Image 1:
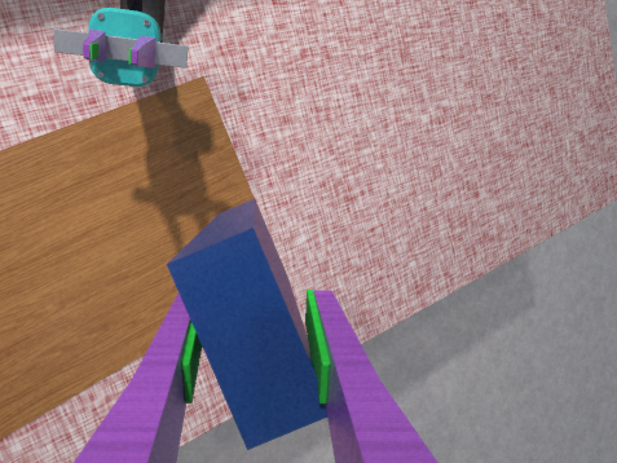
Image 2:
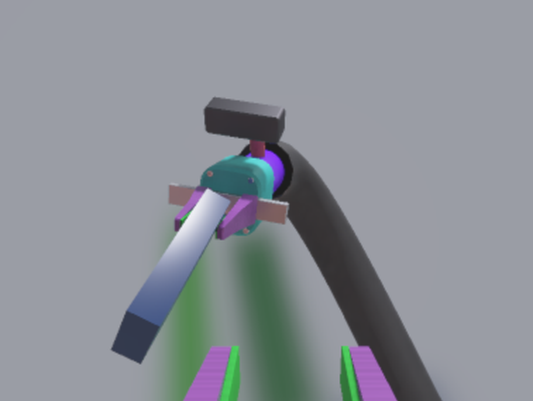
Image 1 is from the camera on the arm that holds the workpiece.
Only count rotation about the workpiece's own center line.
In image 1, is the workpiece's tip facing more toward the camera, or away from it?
Away

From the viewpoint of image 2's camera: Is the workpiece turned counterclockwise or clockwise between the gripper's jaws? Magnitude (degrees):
23° clockwise

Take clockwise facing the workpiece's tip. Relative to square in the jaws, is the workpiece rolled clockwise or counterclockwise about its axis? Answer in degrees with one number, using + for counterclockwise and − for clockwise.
-23
